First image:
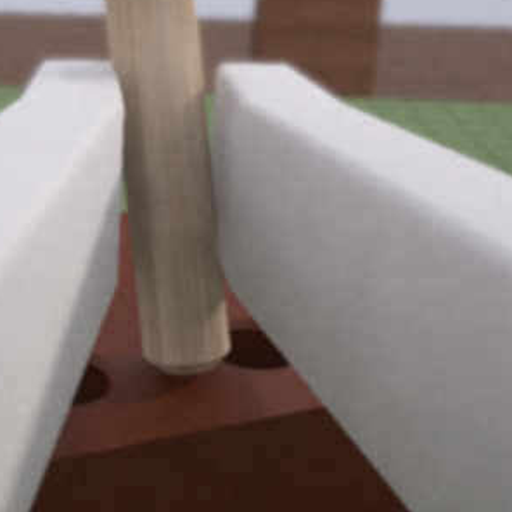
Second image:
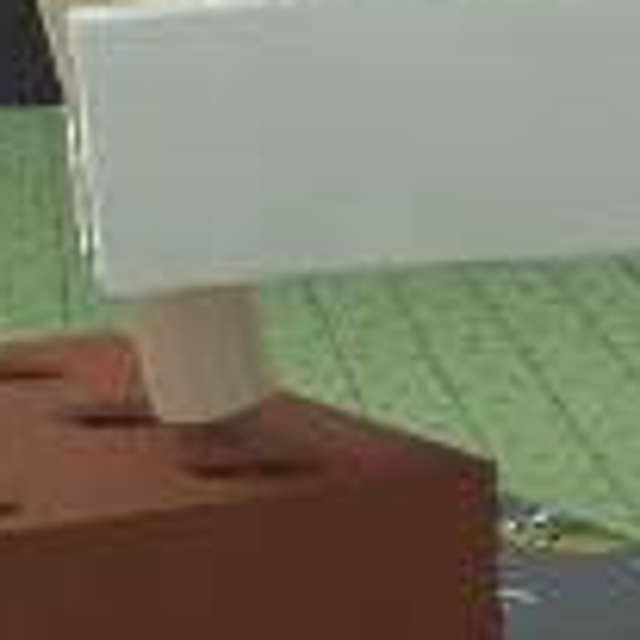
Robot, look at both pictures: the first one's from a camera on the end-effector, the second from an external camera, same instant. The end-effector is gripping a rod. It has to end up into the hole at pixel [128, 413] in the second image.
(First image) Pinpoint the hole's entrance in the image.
(253, 343)
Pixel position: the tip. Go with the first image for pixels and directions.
(188, 364)
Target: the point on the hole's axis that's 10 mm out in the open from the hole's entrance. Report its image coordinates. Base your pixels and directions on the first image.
(259, 274)
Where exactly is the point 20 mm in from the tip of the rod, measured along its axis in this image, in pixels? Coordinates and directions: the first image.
(171, 207)
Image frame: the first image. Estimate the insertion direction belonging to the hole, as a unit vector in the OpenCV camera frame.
[-0.02, 0.94, 0.33]
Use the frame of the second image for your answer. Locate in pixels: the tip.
(222, 415)
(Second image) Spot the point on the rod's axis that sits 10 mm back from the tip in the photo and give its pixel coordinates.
(191, 306)
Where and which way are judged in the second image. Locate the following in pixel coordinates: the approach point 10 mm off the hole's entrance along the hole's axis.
(122, 298)
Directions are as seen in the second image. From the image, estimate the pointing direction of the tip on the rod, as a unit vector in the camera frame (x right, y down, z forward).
[0.27, 0.90, 0.35]
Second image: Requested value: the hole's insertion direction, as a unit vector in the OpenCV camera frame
[0.06, 0.97, 0.22]
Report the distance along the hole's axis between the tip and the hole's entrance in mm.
1 mm
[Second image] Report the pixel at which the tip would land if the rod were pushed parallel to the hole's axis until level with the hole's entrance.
(223, 428)
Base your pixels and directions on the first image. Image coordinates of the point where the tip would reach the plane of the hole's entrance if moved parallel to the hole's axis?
(187, 371)
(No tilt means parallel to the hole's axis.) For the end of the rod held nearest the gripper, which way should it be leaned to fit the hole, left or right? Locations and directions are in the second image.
right
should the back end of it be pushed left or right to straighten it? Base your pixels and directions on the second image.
right
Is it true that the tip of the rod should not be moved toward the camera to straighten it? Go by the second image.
No
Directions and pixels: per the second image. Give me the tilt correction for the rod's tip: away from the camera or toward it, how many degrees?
Toward the camera, 9°
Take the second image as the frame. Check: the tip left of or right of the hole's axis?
right
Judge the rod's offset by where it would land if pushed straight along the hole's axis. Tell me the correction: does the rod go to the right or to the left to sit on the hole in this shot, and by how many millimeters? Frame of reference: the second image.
To the left, 8 millimeters
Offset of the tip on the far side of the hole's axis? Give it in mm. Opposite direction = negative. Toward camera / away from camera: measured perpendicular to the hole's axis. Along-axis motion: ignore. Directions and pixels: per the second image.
-9
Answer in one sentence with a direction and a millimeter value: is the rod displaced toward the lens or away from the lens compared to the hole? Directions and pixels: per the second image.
It is displaced 9 mm toward the lens.
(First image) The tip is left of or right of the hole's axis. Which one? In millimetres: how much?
8 mm left
